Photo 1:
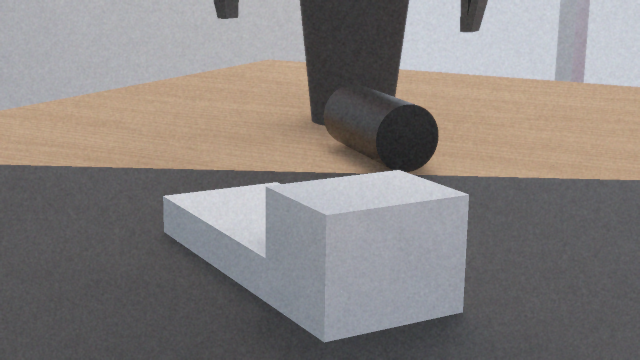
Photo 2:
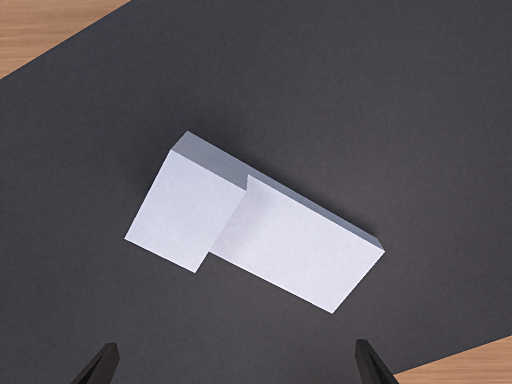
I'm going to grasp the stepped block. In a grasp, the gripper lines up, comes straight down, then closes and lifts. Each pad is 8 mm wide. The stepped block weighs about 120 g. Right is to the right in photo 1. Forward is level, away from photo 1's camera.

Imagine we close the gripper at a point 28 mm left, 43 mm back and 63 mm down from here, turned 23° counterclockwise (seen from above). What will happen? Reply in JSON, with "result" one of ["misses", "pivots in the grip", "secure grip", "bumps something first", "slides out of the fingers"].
{"result": "bumps something first"}

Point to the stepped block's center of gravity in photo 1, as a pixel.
[316, 241]
